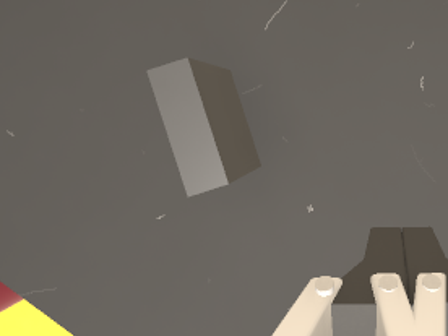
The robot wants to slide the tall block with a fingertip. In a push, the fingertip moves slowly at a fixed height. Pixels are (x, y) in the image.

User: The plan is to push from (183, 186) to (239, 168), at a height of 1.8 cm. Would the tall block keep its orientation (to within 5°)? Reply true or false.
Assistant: false

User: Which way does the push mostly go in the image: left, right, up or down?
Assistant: right
